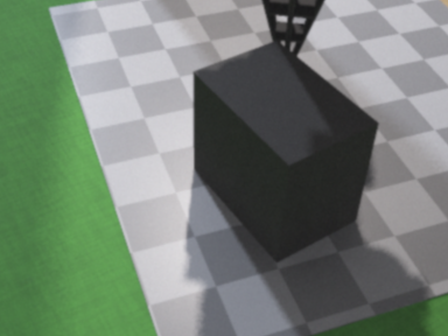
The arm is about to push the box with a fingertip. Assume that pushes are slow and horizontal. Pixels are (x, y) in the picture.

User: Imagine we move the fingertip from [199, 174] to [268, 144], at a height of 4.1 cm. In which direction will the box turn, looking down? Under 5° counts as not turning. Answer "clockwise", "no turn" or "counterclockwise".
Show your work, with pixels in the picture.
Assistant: In the picture, it goes mostly right.
The center of mass is at [277, 148]. Projected to the push's height, it's at [277, 139].
The push's line passes through the center of mass.
Pushing right, through the center of mass, slides it with almost no turn.
Answer: no turn
